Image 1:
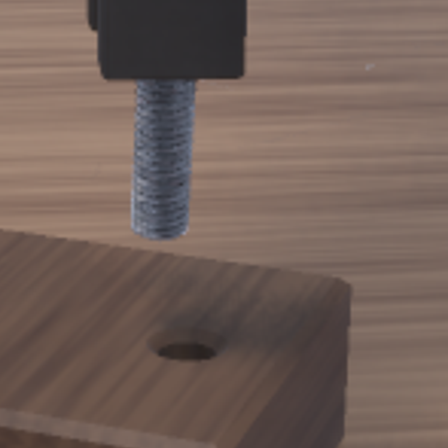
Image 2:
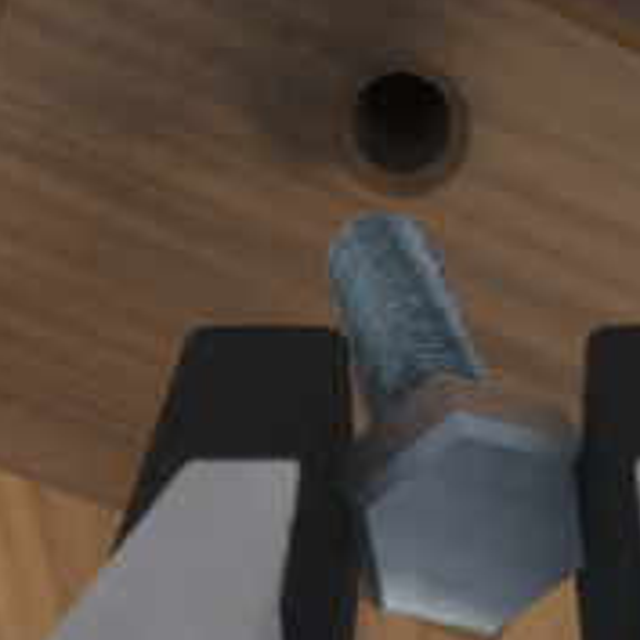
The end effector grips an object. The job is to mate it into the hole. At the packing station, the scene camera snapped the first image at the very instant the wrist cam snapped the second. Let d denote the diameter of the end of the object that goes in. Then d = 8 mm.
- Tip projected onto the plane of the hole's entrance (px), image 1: (157, 341)

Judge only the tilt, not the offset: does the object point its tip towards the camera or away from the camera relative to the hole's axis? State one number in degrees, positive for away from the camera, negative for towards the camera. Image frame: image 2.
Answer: 2
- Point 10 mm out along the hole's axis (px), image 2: (396, 173)
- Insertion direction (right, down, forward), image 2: [0.01, -0.57, 0.82]
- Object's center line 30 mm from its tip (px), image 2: (452, 467)
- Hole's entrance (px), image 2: (400, 130)
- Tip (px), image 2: (379, 261)

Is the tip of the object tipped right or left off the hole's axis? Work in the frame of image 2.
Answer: Left

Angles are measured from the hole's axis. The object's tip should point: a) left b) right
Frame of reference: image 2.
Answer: b

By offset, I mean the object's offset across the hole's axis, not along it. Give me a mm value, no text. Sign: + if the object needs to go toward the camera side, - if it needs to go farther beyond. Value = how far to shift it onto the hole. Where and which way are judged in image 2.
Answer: 4.2

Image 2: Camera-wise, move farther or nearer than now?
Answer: Nearer
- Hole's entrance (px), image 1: (187, 344)
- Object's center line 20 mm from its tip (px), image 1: (165, 97)
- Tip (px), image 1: (159, 227)
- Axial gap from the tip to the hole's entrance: 17.0 mm
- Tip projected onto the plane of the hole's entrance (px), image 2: (389, 179)
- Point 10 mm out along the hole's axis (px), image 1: (188, 277)
